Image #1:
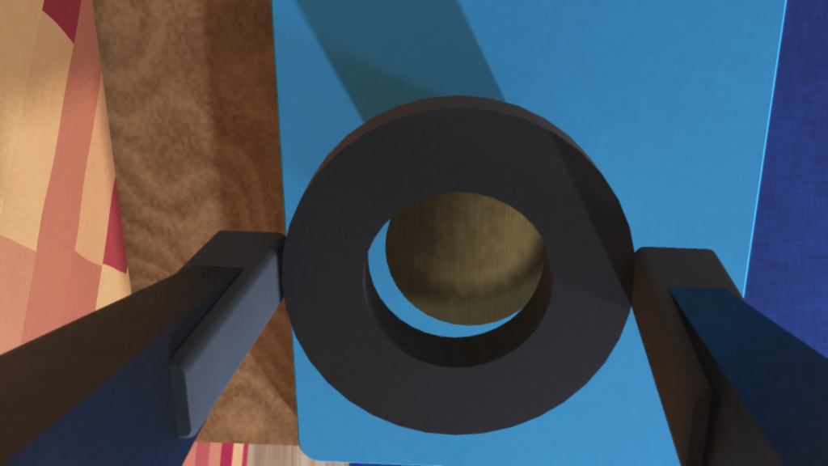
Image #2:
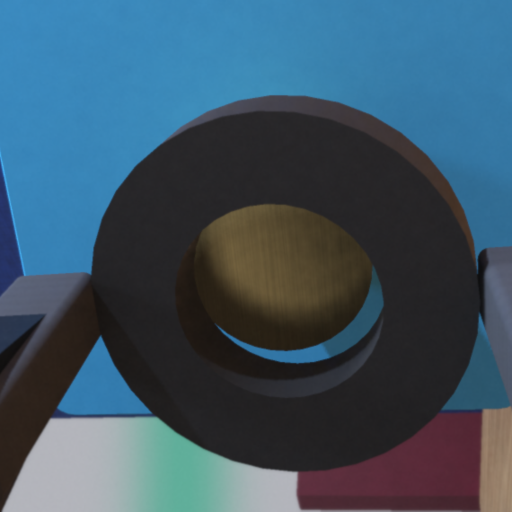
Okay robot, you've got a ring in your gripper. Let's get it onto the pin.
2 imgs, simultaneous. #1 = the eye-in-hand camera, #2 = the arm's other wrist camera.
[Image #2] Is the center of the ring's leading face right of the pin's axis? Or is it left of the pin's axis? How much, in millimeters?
1.7 mm right
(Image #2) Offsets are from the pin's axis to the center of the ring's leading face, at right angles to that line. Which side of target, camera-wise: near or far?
Near.
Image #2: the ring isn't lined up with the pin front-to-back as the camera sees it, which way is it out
forward, toward the camera
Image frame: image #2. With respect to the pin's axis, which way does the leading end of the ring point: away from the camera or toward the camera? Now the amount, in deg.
1° toward
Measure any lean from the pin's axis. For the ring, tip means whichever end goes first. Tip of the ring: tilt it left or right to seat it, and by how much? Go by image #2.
Left by 2°
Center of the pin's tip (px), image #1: (468, 249)
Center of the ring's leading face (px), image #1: (455, 258)
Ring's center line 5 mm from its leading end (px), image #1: (456, 271)
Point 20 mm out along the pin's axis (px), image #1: (467, 307)
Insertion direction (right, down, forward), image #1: [0.07, -0.34, 0.94]
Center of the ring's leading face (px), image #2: (288, 275)
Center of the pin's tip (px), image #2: (278, 267)
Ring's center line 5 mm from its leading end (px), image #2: (282, 290)
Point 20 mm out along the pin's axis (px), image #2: (256, 331)
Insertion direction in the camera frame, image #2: [0.16, -0.35, 0.92]
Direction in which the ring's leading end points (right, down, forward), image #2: [0.21, -0.36, 0.91]
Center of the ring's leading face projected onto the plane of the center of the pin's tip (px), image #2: (291, 266)
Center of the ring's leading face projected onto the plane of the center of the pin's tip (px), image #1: (456, 249)
